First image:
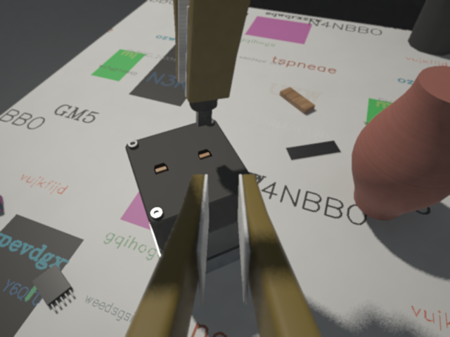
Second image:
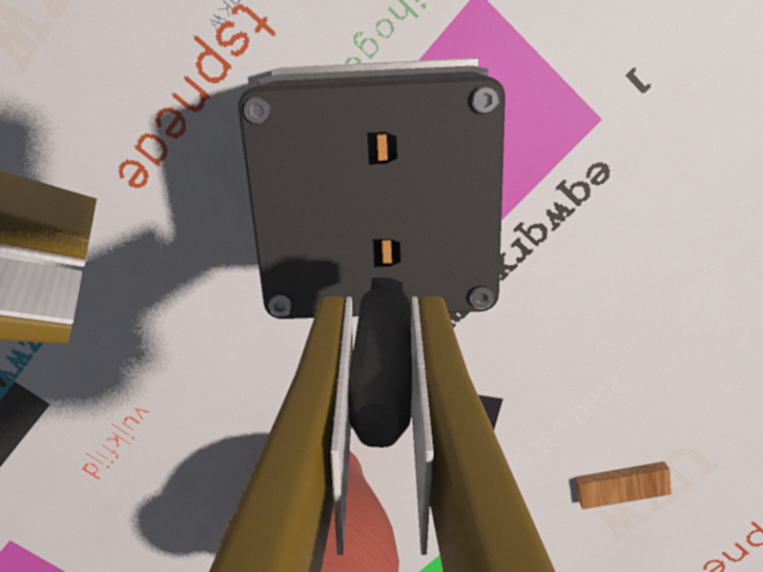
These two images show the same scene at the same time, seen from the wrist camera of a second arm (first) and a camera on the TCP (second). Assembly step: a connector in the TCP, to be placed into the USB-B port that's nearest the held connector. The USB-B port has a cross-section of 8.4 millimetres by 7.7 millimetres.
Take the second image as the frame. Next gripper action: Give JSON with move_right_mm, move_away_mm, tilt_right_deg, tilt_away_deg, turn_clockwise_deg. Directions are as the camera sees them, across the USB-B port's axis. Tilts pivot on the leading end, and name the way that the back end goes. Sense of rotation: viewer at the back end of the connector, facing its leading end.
{"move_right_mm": 0.0, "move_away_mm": -0.8, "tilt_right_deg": 2, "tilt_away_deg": -4, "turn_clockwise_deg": -3}
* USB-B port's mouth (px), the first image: [204, 154]
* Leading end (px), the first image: [202, 121]
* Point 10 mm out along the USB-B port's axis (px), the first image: [203, 143]
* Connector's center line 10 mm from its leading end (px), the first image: [203, 107]
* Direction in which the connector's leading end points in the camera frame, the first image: [-0.07, 0.63, 0.77]
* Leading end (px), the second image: [387, 292]
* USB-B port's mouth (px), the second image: [387, 252]
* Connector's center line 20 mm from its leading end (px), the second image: [384, 335]
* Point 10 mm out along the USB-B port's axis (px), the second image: [387, 264]
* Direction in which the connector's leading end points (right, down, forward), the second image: [0.04, -0.44, 0.90]
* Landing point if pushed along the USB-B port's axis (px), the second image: [387, 255]
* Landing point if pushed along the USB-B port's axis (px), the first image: [205, 153]
